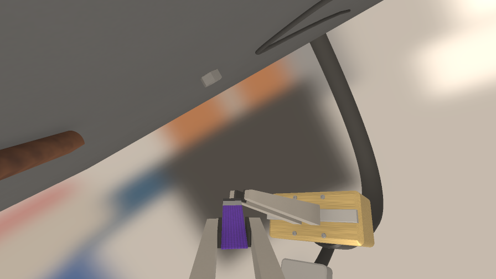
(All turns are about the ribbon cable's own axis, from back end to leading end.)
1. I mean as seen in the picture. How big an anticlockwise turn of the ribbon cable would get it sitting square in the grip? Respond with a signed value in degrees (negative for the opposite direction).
0.0
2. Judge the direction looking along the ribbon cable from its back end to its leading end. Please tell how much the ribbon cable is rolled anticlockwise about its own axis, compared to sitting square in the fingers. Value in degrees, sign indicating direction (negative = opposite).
0.0
